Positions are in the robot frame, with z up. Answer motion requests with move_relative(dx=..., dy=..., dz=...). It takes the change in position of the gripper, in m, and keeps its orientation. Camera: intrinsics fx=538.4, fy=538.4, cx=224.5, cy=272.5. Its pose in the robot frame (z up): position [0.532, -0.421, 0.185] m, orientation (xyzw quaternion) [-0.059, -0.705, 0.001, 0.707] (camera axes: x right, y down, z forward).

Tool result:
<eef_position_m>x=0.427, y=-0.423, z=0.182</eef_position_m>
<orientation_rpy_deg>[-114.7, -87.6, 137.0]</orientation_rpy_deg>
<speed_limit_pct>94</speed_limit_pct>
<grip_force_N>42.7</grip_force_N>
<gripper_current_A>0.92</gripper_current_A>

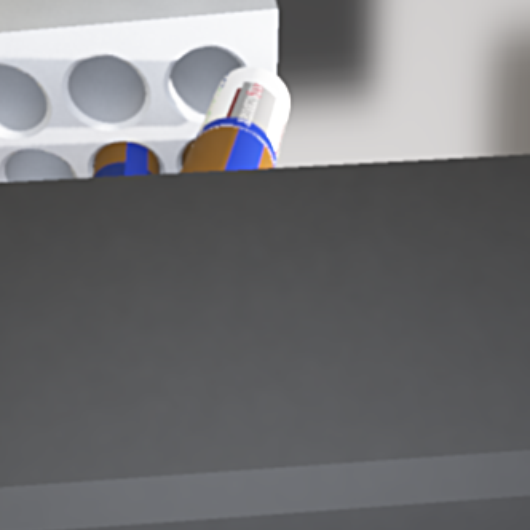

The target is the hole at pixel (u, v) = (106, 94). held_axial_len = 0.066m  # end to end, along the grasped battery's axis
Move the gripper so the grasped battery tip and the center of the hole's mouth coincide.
move_relative(dx=0.000, dy=-0.005, dz=-0.036)
